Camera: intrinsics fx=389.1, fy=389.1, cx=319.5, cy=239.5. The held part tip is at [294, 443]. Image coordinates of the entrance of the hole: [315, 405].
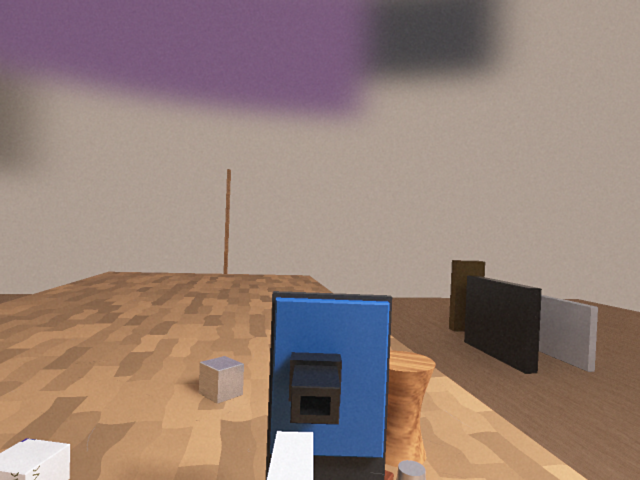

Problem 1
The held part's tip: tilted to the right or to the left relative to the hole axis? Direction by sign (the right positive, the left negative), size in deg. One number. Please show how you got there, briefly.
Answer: Tip at [294, 443]
10 mm back along its center line: [293, 461]
If it were straight, that would be at [292, 463]
The difference has a component of 0.1 px to the right
At about 3.68 px/mm, that's 0.1 / 3.68 = 0.0 mm
Its back end leans asin(0.0 / 10) = 0° that way
Answer: 0
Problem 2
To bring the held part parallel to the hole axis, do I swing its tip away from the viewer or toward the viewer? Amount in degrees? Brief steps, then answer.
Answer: If it were straight, the held part would be seen about 29° from end-on
It's seen about 25° from end-on
Its back end leans 29 - 25 = 4° toward the viewer, so its tip points away from the viewer
Answer: 4° toward
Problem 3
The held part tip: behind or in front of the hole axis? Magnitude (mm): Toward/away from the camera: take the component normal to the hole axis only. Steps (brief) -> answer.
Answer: Tip at [294, 443], hole at [315, 405]
Gap along the axis ≈ 23.5 mm
Pushed straight in, it lands at [298, 407]
Its miss has a component of 2.9 px away from the viewer
Scale that way ≈ 2.77 px/mm
Offset = 2.9 / 2.77 = 1.0 mm
Answer: 1.0 mm behind
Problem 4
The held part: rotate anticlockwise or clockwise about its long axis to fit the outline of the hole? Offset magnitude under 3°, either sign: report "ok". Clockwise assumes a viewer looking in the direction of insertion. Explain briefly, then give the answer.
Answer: Across its tip, its midline runs from [276, 442] to [312, 444]
Matched to the hole, that would run from [276, 442] to [312, 444]
So it's rolled about 0°
Answer: ok
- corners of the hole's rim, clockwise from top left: [300, 395], [330, 396], [330, 415], [299, 414]
